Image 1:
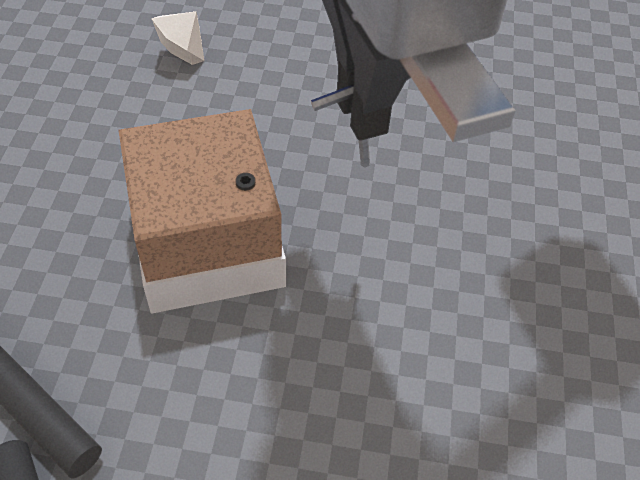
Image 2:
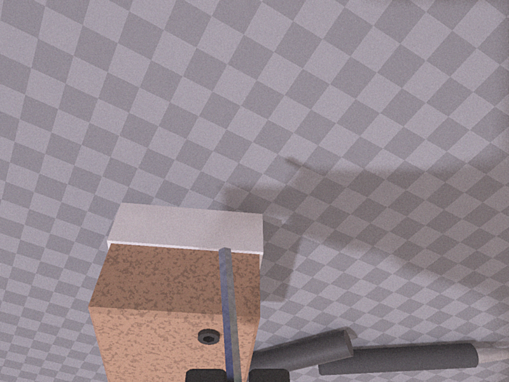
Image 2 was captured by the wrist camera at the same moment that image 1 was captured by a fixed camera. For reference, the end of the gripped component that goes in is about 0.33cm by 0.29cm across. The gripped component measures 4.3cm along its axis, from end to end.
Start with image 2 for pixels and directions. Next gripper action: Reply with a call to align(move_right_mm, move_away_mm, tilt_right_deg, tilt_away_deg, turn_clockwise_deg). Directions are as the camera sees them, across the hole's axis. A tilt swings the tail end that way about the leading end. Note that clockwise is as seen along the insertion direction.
align(-2.2, 40.5, -7, -10, 6)
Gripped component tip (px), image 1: [365, 163]
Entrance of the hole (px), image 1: [245, 180]
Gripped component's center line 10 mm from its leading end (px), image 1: [364, 147]
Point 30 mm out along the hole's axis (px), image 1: [241, 114]
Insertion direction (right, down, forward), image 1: [-0.04, 0.58, 0.81]
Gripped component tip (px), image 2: [224, 250]
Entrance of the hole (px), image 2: [208, 339]
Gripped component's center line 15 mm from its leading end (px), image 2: [229, 312]
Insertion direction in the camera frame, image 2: [0.00, -0.65, 0.76]
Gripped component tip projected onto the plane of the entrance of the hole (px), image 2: [224, 249]
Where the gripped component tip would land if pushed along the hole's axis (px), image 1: [365, 164]
